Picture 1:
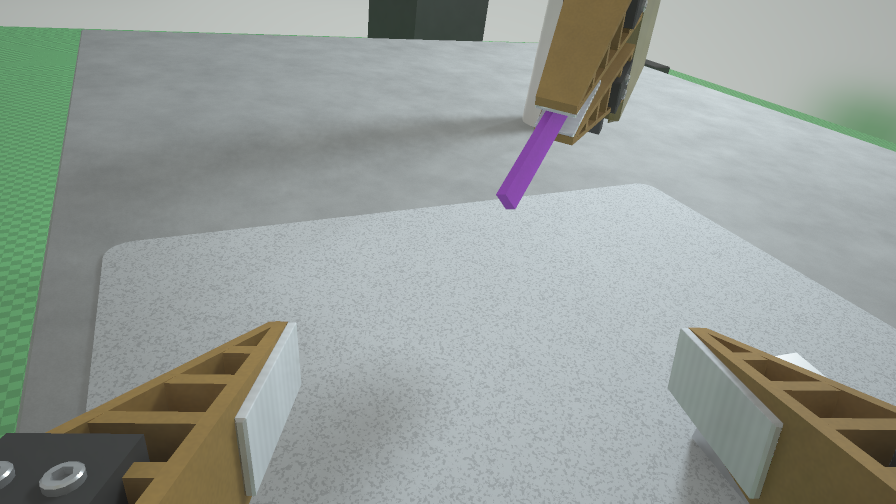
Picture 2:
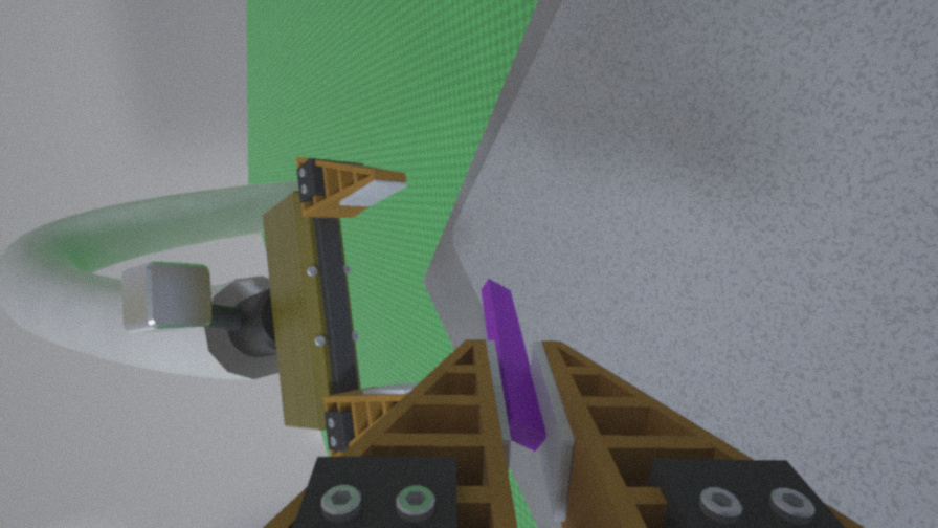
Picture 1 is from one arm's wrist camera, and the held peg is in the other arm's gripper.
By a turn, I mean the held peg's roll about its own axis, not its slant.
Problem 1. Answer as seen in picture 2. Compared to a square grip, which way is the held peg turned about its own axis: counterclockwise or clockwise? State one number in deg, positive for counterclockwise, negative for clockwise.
-29
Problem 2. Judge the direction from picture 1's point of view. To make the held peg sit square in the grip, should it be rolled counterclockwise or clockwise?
clockwise
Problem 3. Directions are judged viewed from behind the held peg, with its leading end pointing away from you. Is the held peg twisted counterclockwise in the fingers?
no
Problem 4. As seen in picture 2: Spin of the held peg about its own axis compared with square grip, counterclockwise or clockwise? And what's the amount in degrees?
clockwise, 29 deg
